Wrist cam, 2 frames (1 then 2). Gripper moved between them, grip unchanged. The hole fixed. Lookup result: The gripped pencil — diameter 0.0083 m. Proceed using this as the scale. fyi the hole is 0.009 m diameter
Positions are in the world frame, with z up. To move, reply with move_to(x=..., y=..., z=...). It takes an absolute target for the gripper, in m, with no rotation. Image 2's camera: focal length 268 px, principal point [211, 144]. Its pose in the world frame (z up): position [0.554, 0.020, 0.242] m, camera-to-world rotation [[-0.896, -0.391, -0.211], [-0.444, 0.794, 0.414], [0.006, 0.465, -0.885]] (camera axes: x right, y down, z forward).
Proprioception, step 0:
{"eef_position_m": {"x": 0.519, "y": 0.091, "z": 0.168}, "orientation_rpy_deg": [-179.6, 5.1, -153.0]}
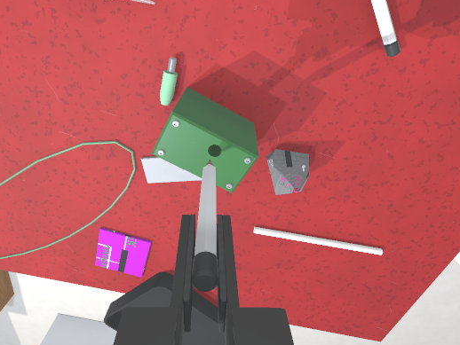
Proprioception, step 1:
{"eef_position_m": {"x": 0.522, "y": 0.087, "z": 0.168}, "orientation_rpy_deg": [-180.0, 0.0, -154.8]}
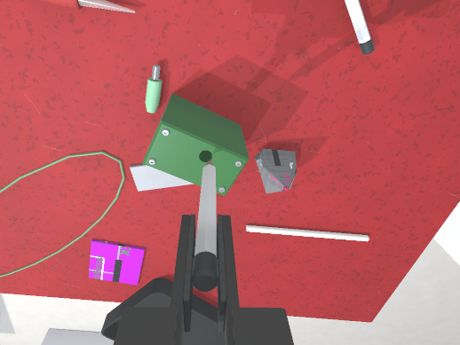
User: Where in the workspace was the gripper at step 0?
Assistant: {"x": 0.519, "y": 0.091, "z": 0.168}

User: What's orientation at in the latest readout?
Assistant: [-180.0, 0.0, -154.8]

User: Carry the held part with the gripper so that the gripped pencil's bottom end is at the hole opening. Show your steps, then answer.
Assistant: Now at {"x": 0.522, "y": 0.087, "z": 0.168}
Move by {"x": 0.002, "y": 0.002, "z": -0.006}
x: 0.522 + 0.002 = 0.524
y: 0.087 + 0.002 = 0.089
z: 0.168 - 0.006 = 0.162
So: move_to(x=0.524, y=0.089, z=0.162)
